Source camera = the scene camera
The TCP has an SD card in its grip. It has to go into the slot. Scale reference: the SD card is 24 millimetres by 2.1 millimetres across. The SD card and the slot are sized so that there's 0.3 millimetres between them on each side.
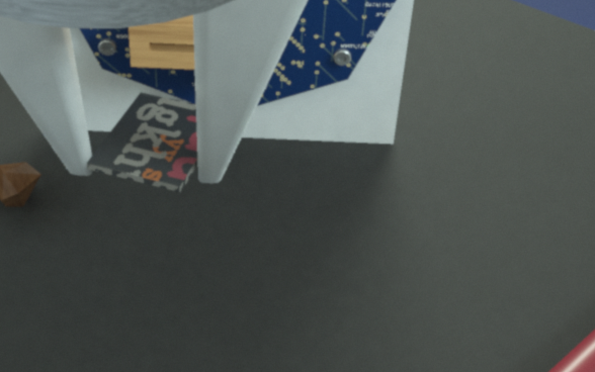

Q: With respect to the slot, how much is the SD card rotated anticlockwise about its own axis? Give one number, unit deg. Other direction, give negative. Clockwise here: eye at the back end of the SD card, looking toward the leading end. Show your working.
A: Across its leading end, its midline runs from [141, 94] to [226, 114]
Matched to the slot, that would run from [141, 95] to [226, 113]
So it's rolled about 1° clockwise
Answer: -1
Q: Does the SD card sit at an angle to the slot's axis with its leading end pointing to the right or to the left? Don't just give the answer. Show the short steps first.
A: Leading end at [183, 104]
30 mm back along its center line: [136, 172]
If it were straight, that would be at [169, 176]
The difference has a component of 33.6 px to the left
At about 4.23 px/mm, that's 33.6 / 4.23 = 7.9 mm
Its back end leans asin(7.9 / 30) = 15° that way, so its leading end points to the right
Answer: right
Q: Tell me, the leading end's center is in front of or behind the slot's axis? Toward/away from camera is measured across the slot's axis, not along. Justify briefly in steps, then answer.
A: Leading end at [183, 104], slot at [192, 48]
Gap along the axis ≈ 25.5 mm
Pushed straight in, it lands at [192, 53]
Its miss has a component of 5.2 px away from the viewer
Scale that way ≈ 2.97 px/mm
Offset = 5.2 / 2.97 = 1.8 mm
Answer: behind
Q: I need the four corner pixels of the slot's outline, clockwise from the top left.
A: [149, 42], [235, 46], [235, 54], [149, 50]
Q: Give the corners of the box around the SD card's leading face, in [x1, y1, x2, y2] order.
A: [140, 91, 226, 117]
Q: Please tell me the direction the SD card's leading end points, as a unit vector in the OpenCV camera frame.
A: [0.30, -0.55, 0.78]
